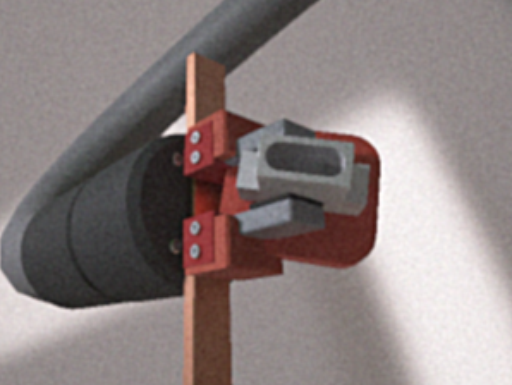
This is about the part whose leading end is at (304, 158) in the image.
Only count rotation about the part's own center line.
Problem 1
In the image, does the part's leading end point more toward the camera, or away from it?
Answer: toward
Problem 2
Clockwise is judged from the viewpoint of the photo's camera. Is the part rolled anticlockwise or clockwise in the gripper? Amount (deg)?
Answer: 11° clockwise
